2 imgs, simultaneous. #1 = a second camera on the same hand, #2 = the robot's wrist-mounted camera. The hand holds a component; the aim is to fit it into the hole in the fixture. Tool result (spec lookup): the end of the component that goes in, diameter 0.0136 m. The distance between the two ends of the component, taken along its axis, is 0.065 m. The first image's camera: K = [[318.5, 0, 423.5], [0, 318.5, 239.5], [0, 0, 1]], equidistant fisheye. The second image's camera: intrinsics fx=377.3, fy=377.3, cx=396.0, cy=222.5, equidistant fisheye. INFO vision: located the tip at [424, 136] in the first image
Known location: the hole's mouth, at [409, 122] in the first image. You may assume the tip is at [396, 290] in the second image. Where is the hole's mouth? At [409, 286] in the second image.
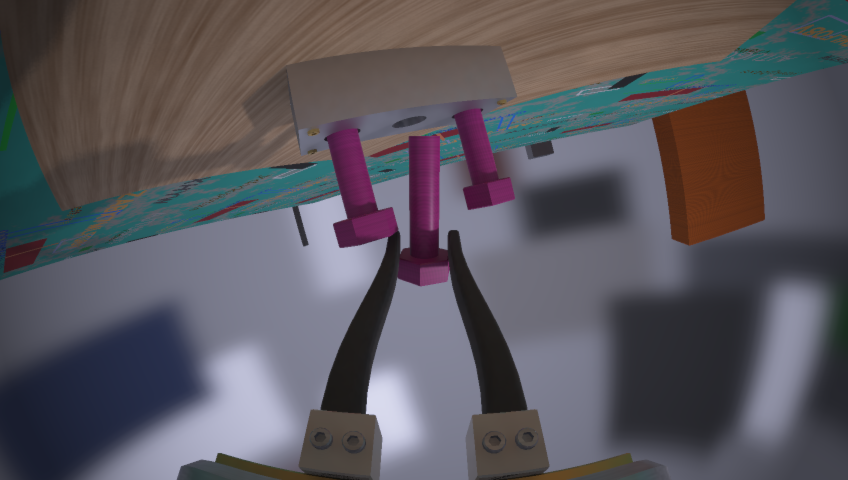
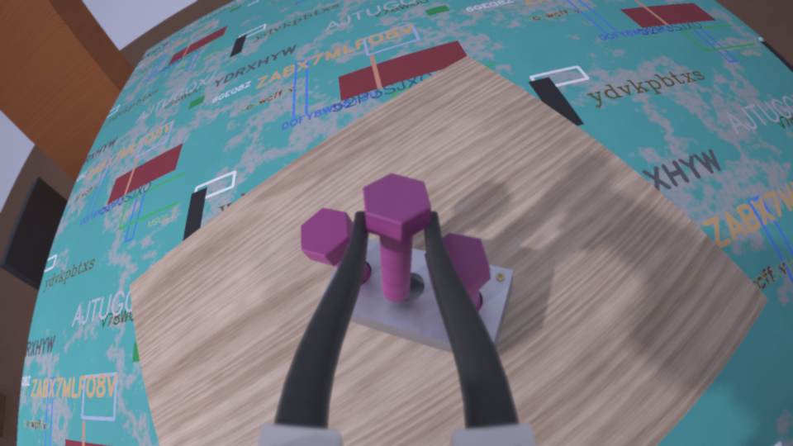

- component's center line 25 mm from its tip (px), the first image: [424, 192]
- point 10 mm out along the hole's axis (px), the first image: [414, 142]
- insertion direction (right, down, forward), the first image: [-0.25, -0.96, -0.14]
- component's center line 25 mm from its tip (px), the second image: [396, 261]
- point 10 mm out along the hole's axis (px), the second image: [404, 279]
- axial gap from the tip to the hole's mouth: 9 mm
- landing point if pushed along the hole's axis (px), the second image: [400, 296]
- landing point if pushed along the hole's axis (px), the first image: [419, 116]
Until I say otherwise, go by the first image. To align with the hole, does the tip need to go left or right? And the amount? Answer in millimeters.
5 mm left
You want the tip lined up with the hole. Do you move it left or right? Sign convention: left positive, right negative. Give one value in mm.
5
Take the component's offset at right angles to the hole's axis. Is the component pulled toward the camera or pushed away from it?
pulled
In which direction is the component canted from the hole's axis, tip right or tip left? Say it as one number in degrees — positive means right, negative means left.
15
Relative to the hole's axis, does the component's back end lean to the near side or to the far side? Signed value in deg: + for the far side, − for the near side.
9
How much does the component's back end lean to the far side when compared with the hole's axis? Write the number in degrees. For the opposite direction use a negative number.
9
